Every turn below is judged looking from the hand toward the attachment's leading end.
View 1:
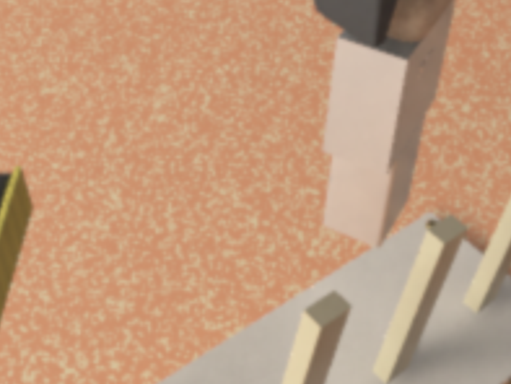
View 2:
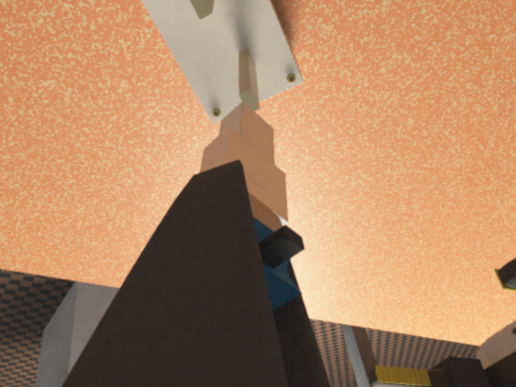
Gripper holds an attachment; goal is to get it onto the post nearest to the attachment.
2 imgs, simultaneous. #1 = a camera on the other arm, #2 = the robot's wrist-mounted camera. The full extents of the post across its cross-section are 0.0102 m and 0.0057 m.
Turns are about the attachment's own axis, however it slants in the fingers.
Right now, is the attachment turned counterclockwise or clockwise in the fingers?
Counterclockwise

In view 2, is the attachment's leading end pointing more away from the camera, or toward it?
Away
